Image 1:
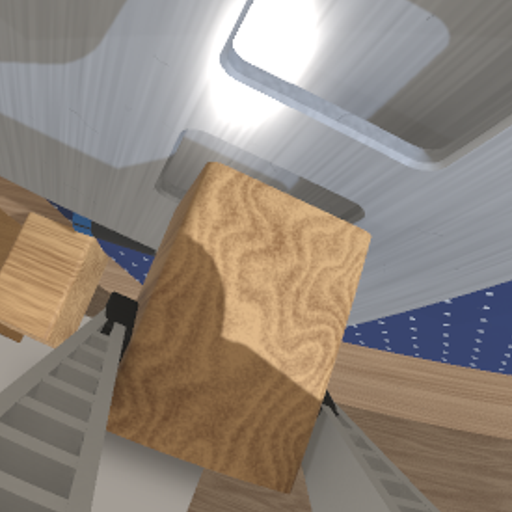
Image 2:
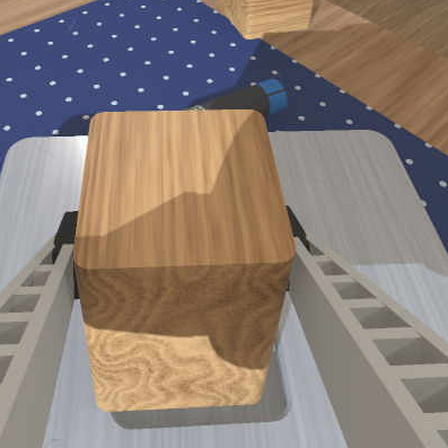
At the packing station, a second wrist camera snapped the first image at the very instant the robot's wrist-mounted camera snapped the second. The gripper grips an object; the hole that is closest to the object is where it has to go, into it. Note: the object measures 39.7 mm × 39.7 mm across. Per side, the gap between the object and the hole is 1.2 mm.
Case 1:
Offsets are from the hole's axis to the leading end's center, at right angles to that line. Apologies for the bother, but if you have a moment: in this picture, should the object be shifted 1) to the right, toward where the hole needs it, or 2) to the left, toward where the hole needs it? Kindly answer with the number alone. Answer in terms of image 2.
1
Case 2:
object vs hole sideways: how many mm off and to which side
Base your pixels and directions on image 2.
5.3 mm, left
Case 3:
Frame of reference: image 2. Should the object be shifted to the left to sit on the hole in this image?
No
